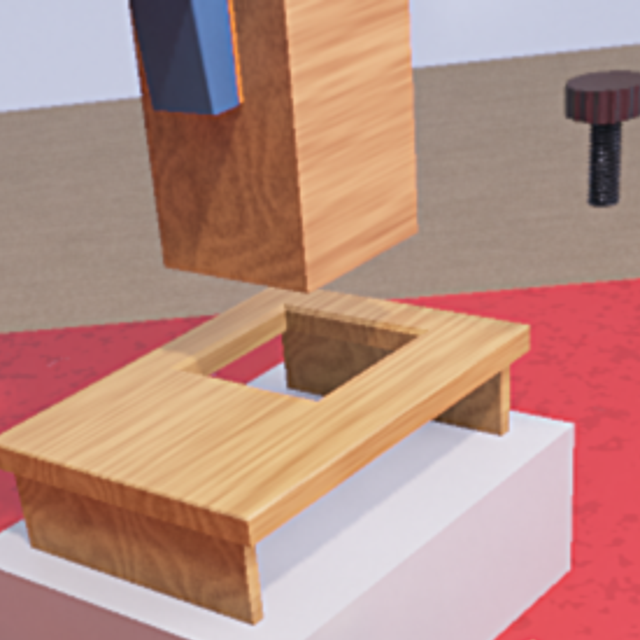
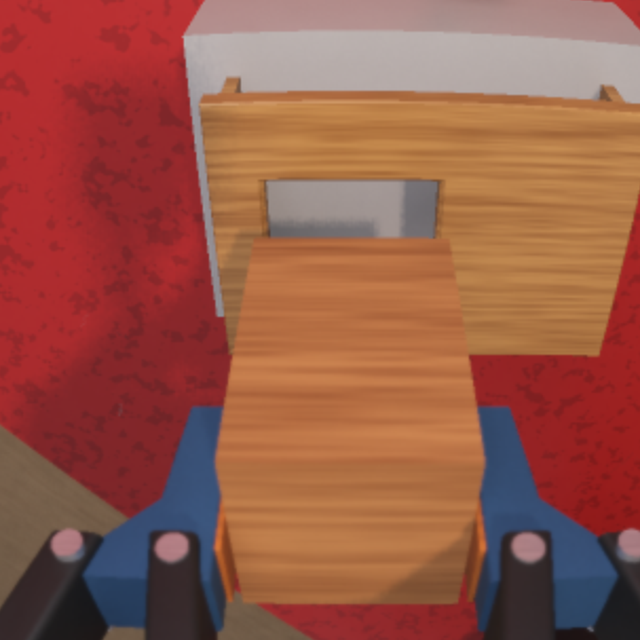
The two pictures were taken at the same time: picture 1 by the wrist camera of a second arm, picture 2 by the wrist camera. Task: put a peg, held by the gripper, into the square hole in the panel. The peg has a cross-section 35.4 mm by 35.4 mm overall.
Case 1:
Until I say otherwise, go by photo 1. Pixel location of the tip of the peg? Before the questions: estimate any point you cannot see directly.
[290, 249]
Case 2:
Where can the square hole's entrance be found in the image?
[299, 349]
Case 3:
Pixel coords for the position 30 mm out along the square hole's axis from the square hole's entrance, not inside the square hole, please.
[285, 200]
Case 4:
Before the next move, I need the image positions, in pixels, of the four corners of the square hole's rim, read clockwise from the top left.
[176, 367], [284, 306], [422, 331], [316, 398]
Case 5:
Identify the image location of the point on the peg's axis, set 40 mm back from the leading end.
[272, 29]
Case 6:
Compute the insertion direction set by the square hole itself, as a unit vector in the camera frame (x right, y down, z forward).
[0.12, 0.81, 0.57]
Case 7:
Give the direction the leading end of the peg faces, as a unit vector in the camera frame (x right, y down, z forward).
[0.11, 0.81, 0.57]
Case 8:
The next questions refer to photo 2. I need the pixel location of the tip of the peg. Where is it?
[351, 314]
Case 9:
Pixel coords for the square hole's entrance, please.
[351, 255]
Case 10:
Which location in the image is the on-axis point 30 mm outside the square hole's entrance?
[351, 346]
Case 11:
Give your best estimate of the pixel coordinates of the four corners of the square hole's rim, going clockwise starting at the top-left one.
[263, 183], [440, 183], [430, 320], [273, 320]
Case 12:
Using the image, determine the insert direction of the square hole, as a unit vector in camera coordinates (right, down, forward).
[0.00, -0.70, 0.72]
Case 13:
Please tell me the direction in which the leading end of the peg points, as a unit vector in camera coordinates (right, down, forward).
[0.00, -0.69, 0.72]
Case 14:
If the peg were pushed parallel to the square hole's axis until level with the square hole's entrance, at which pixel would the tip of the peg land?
[351, 255]
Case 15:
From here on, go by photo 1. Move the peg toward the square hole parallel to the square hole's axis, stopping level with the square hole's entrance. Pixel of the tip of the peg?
[299, 349]
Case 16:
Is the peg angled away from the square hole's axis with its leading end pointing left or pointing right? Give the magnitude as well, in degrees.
0°
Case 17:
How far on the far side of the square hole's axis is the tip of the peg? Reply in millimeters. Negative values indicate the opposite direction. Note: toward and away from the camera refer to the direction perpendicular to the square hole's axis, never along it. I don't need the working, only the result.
0
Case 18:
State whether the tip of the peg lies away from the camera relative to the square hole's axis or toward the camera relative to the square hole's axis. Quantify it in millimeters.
0 mm
